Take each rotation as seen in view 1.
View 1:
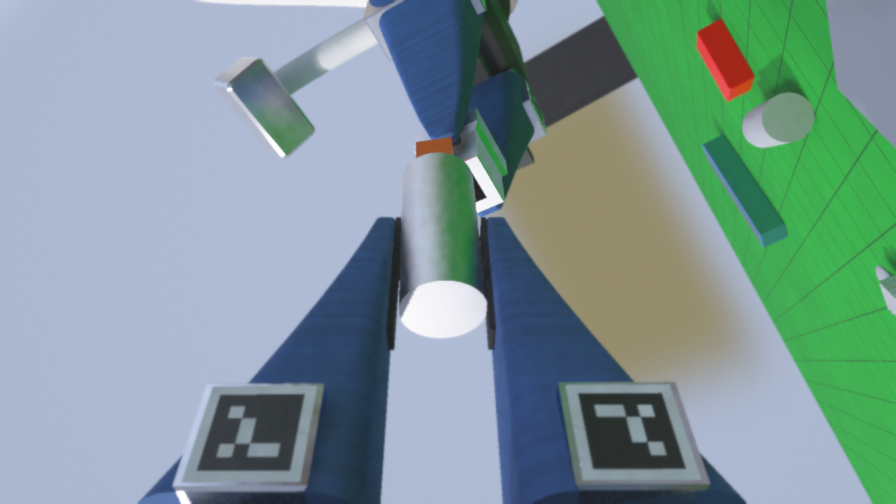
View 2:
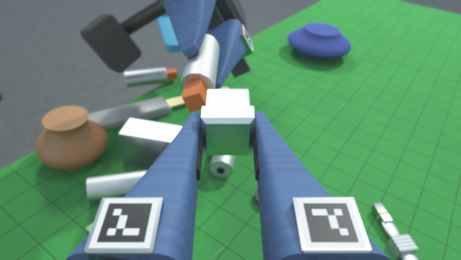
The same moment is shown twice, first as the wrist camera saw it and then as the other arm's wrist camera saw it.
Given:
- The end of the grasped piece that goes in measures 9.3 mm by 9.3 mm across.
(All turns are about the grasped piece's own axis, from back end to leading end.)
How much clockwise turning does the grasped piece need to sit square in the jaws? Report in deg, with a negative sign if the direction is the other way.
8
